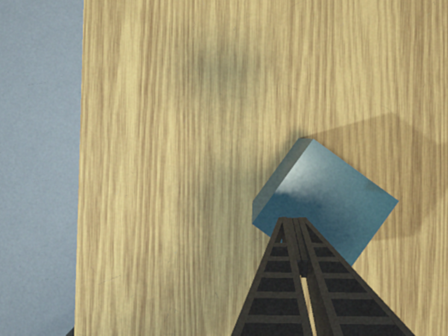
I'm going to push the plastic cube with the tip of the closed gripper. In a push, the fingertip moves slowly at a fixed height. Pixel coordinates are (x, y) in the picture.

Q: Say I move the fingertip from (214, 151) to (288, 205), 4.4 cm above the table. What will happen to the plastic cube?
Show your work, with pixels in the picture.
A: In the picture, it goes mostly right.
The center of mass is at (314, 201). Projected to the push's height, it's at (319, 205).
The push's line passes below the center of mass.
Pushing right, below the center of mass, turns it counterclockwise.
Answer: It slides, and turns counterclockwise by about 20° (seen from above).
